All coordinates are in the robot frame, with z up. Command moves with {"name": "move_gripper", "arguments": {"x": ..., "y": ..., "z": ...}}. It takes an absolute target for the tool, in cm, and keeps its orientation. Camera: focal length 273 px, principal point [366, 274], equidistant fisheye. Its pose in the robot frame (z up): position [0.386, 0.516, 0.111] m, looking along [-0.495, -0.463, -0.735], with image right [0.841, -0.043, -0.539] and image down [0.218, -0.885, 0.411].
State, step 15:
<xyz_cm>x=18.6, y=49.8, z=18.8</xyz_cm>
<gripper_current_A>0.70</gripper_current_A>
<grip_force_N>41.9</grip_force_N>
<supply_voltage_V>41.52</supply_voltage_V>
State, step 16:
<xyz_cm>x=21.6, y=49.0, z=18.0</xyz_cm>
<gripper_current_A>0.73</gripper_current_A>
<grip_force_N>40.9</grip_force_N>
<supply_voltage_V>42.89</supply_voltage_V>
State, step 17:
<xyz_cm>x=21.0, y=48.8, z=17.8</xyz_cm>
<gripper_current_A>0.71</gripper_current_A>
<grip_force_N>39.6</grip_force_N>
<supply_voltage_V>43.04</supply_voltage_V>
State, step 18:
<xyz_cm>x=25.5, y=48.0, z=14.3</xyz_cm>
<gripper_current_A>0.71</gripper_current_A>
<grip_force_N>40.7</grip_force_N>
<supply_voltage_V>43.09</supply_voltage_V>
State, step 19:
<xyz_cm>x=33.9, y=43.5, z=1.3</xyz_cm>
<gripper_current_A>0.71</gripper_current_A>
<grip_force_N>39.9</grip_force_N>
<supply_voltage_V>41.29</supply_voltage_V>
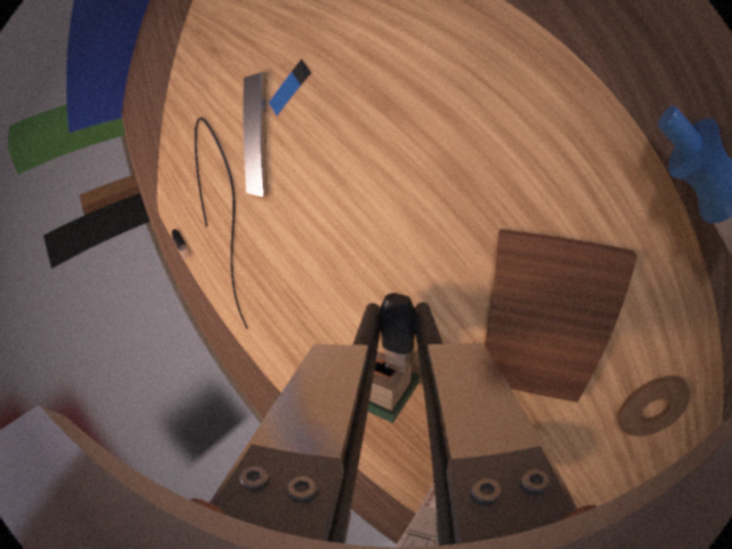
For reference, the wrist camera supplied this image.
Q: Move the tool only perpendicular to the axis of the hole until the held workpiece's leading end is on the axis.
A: {"name": "move_gripper", "arguments": {"x": 33.2, "y": 43.5, "z": 1.6}}
